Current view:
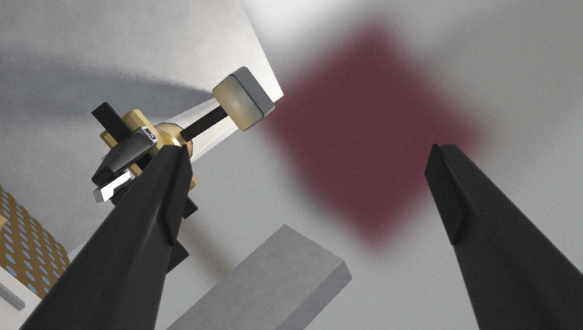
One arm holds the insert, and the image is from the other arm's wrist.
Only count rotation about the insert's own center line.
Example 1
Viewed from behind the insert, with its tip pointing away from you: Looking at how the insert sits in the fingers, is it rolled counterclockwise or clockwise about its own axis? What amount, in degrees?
Counterclockwise, 26°

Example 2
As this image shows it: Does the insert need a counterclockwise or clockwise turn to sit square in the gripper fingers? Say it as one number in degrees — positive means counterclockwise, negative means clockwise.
26

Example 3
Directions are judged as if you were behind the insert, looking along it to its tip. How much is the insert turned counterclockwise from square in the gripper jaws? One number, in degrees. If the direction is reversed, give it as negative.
26

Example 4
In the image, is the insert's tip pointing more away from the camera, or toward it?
Toward
